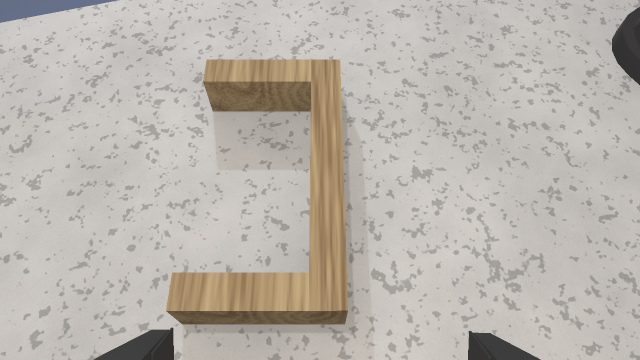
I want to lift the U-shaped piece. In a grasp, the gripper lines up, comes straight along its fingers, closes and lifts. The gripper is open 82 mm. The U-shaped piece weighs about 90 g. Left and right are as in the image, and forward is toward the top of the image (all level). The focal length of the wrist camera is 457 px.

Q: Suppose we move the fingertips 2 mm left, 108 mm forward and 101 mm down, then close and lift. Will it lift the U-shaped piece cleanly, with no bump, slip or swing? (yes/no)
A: yes

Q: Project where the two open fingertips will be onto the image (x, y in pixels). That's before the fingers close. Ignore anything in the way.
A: (247, 182) and (387, 183)

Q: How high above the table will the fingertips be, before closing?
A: 6 mm

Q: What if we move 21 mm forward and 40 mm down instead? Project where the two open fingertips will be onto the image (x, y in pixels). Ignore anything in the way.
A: (212, 304) and (429, 306)

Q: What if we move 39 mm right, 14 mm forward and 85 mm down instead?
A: (315, 345) and (495, 347)

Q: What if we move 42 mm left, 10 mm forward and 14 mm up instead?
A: (3, 297) and (315, 300)

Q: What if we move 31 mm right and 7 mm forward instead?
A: (286, 320) and (573, 323)

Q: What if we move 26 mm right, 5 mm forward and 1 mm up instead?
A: (268, 324) and (559, 327)
